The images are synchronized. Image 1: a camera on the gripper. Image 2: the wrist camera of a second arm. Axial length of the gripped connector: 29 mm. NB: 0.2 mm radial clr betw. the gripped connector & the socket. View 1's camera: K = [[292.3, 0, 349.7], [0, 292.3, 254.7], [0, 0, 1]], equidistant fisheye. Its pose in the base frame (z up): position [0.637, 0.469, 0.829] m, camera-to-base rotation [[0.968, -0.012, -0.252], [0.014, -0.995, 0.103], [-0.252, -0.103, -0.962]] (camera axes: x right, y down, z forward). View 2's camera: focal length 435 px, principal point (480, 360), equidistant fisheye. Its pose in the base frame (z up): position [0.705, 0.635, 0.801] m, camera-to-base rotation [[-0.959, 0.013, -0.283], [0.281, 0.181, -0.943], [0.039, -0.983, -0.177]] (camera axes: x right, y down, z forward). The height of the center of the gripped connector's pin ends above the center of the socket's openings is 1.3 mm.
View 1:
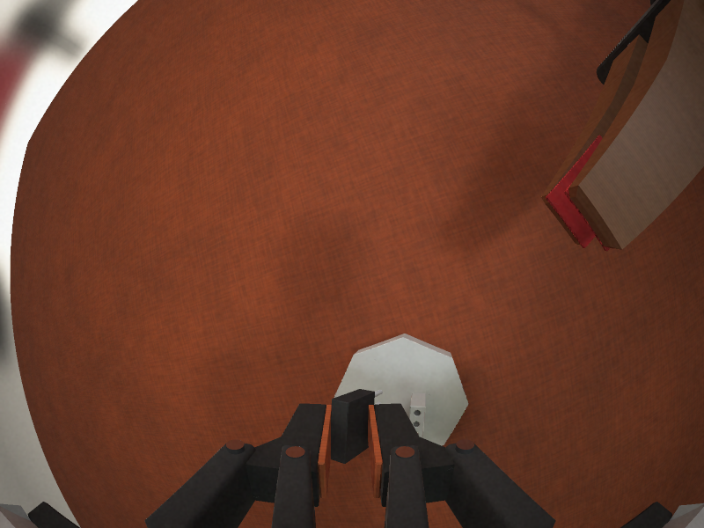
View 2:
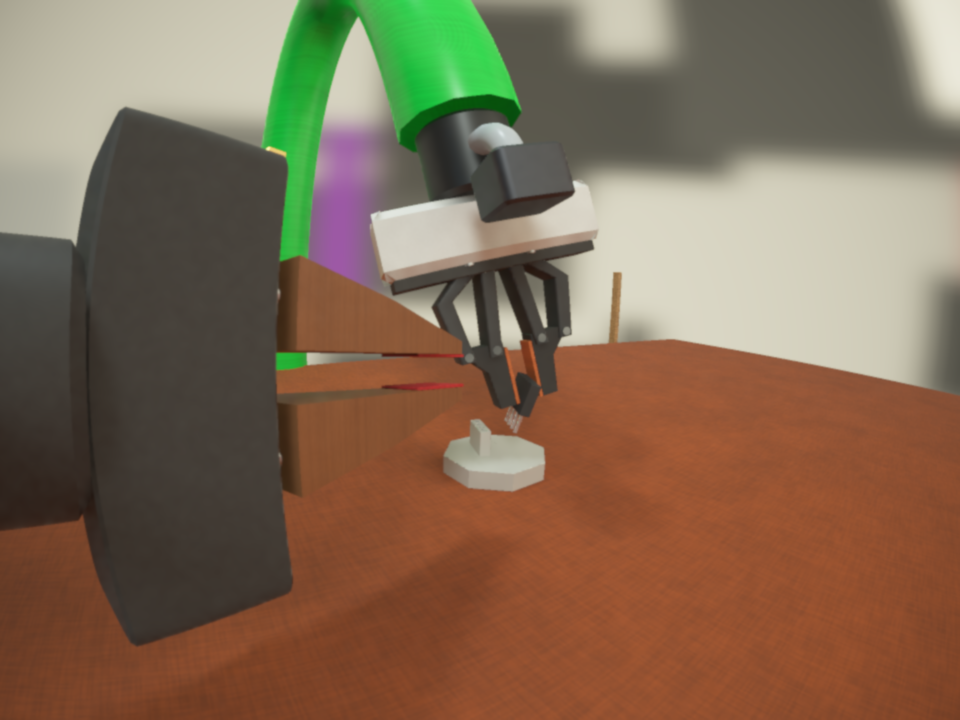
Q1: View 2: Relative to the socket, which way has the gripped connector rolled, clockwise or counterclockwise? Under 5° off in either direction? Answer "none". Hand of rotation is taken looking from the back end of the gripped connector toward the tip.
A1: none
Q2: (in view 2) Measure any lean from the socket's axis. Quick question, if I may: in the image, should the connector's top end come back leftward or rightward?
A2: It should come back 18° leftward.
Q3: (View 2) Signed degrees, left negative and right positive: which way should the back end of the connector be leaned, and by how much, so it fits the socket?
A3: -18°
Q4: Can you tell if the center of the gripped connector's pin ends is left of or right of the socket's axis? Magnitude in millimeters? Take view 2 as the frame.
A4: 16.8 mm right
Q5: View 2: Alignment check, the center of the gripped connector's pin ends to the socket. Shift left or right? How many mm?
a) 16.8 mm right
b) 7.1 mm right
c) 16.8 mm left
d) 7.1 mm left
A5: c
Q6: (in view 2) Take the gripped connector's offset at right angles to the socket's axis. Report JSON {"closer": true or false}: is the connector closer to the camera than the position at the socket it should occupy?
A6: {"closer": true}
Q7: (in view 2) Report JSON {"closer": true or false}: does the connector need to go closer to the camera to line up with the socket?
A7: {"closer": false}
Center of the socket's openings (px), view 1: (415, 430)
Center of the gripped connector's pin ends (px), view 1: (378, 410)
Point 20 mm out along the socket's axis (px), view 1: (412, 456)
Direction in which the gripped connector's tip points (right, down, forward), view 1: [0.51, 0.21, 0.83]
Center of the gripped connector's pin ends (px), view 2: (510, 426)
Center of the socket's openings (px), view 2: (480, 425)
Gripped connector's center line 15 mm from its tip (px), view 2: (520, 402)
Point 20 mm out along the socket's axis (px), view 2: (481, 391)
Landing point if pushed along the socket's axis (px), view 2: (510, 428)
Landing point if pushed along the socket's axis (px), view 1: (379, 408)
